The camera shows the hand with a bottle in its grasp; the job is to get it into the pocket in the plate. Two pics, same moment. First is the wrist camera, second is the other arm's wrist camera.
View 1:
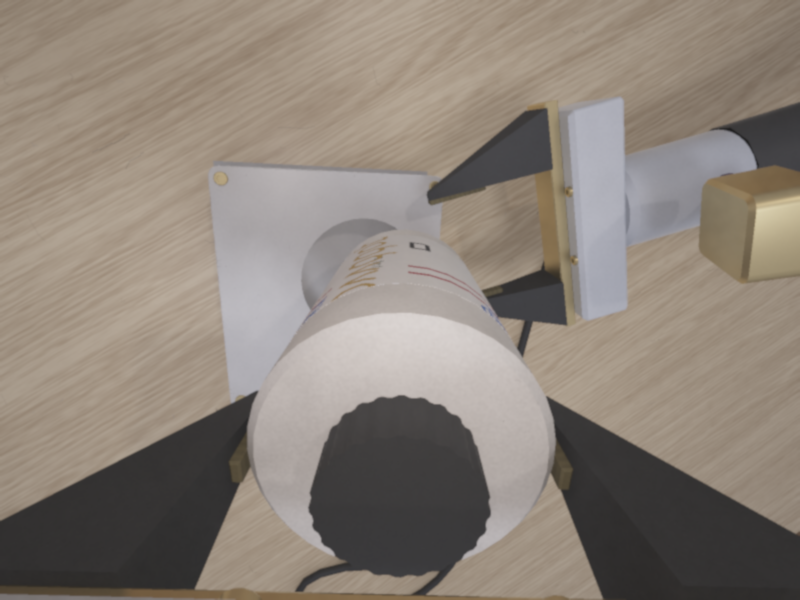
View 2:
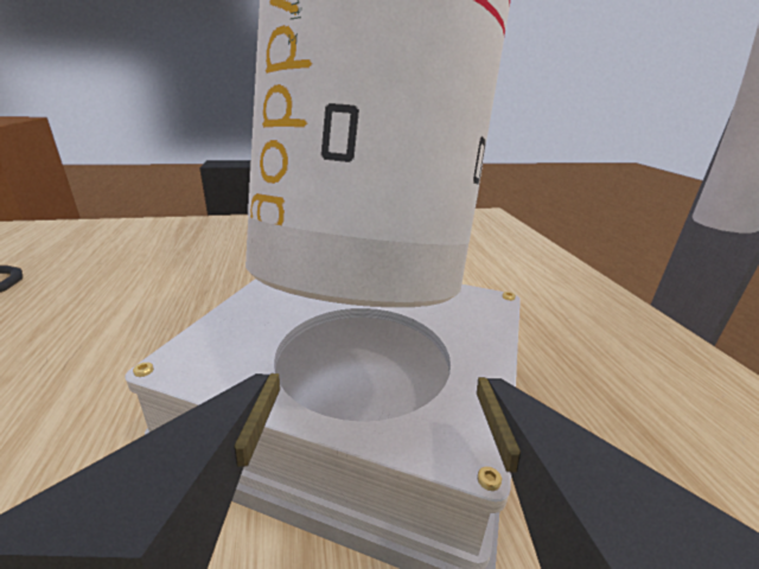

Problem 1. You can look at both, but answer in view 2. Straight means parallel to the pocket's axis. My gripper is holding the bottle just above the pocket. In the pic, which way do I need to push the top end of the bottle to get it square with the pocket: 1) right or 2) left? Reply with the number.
2
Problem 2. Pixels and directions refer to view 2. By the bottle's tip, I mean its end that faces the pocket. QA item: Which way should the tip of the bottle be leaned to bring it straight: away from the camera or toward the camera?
The tip should be leaned 16° away from the camera.
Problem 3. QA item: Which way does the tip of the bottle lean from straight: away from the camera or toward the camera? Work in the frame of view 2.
The tip leans 16° toward the camera.
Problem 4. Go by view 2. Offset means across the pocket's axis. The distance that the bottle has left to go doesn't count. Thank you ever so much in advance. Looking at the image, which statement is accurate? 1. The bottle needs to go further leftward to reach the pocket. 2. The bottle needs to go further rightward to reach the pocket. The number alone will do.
2
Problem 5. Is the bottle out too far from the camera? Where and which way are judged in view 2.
No
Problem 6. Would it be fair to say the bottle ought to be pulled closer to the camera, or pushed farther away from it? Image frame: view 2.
pushed
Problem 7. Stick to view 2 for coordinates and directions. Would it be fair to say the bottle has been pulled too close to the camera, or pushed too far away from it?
pulled
